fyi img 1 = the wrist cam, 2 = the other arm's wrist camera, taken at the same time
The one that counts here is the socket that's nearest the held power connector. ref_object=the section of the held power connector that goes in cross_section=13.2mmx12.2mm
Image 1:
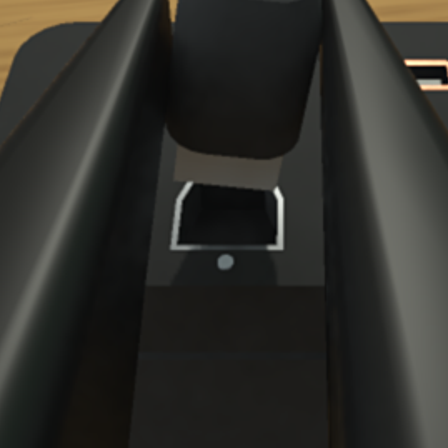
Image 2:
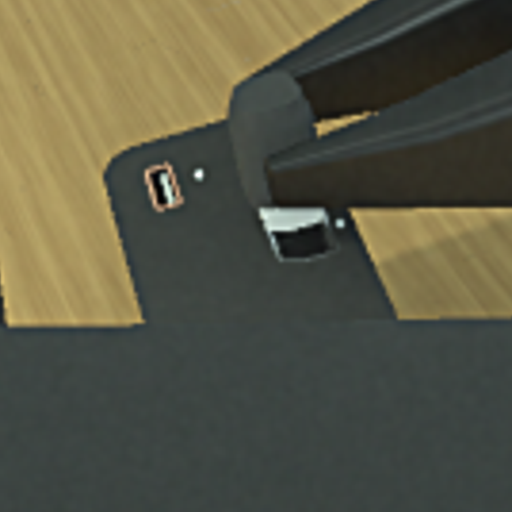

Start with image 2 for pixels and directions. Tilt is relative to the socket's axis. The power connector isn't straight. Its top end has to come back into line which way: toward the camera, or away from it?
toward
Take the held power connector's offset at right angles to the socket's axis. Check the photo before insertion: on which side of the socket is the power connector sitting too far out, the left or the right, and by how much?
The left, 2 mm
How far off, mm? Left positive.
2 mm
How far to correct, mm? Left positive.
-2 mm
